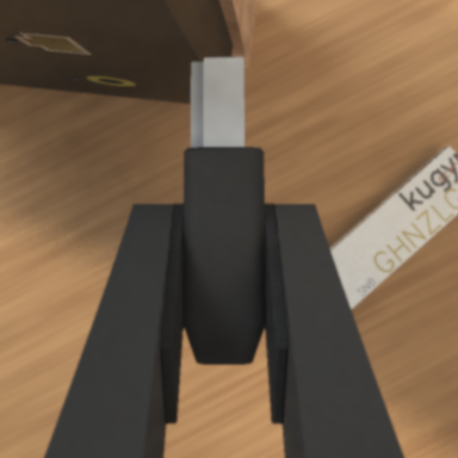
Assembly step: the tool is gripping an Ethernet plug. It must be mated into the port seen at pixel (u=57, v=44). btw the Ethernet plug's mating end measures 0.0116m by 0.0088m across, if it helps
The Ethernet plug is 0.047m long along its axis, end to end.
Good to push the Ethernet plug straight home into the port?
No. Tilt the Ethernet plug's back end 6 deg left and 2 deg away from the camera, pivoting on its tip. Twist it 5 deg counterclockwise, as seen from its back end. Move the Ethernet plug 29 mm left and 7 mm away from the camera. Then push it straight in.
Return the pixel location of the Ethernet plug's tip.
[223, 64]
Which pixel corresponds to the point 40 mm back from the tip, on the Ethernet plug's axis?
[224, 307]
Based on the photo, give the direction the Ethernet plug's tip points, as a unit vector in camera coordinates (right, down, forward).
[0.00, -0.98, 0.20]
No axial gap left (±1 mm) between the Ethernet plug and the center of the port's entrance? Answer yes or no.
Yes
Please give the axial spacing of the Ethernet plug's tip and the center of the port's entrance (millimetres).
1 mm
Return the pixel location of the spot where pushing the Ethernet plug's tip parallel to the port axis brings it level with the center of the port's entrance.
[224, 60]
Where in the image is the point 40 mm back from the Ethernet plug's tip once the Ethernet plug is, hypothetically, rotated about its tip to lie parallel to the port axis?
[195, 305]
